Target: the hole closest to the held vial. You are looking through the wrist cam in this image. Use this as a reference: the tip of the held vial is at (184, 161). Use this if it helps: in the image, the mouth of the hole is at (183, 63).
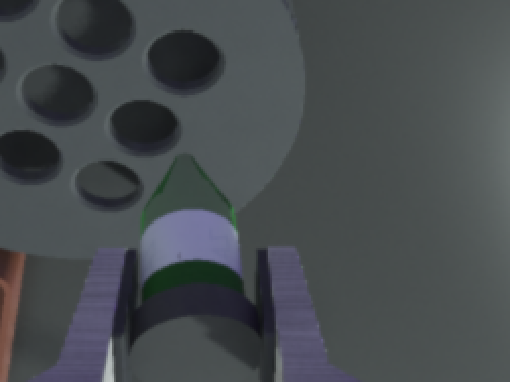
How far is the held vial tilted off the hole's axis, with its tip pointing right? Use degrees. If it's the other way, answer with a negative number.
-4
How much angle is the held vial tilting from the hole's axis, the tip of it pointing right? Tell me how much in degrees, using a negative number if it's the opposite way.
-4
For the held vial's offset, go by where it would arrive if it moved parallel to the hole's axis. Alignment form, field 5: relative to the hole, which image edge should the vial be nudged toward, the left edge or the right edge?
Left edge
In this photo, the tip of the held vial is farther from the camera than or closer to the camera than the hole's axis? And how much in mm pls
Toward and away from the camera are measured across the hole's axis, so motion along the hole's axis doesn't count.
1 mm farther
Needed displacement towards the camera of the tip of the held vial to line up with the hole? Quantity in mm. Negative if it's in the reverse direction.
1
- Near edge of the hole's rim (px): (184, 32)
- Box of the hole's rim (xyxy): [146, 32, 220, 92]
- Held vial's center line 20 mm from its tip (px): (188, 227)
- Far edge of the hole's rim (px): (182, 92)
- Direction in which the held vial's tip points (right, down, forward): [-0.08, -0.56, 0.82]
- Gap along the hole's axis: 38 mm
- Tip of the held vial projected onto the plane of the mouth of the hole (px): (187, 65)
